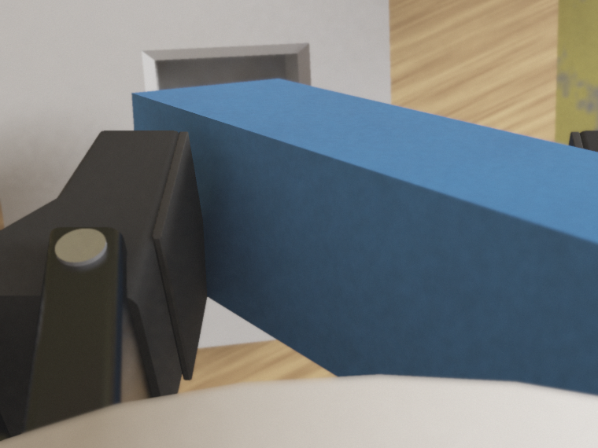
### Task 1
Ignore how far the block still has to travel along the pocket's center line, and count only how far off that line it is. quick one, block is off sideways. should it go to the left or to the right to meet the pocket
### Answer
to the right

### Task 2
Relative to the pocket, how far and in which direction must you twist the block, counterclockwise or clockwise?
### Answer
Twist it 2° counterclockwise.

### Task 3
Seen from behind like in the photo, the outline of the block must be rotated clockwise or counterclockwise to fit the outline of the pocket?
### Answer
counterclockwise

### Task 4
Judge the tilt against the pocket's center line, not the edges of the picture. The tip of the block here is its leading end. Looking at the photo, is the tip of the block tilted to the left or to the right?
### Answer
To the left.

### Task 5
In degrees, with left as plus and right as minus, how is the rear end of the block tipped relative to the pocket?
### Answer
-26°

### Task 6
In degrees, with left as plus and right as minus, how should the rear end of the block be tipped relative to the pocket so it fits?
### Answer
+26°
